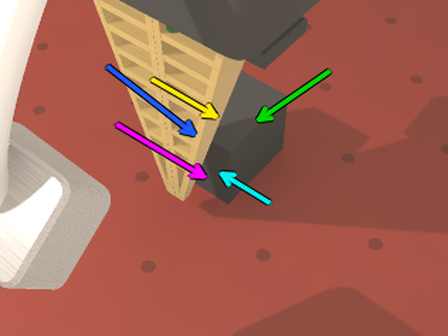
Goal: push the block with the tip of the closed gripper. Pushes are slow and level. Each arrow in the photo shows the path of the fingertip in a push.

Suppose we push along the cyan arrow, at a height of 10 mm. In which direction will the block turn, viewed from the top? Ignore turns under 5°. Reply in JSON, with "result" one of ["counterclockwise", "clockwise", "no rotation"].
{"result": "clockwise"}
